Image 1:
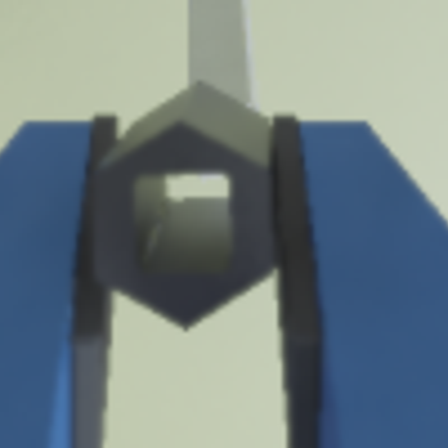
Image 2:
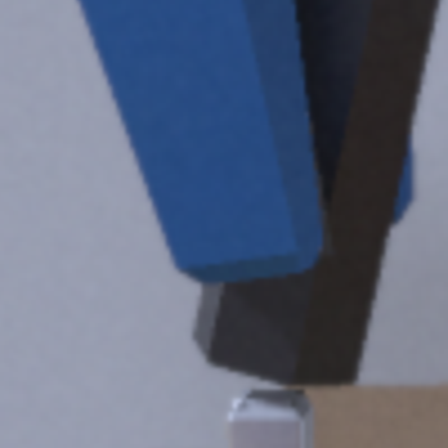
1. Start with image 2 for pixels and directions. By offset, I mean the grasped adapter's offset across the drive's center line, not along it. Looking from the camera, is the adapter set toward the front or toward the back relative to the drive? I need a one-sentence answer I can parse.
It is set toward the back.

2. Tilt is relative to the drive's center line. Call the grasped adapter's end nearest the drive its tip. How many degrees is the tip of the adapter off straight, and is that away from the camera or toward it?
3°, away from the camera

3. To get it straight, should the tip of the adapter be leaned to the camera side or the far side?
Lean it 3° to the camera side.

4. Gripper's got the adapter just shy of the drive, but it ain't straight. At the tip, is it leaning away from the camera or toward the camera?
Away

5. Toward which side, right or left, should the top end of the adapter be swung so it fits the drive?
left

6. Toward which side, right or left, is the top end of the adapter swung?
right
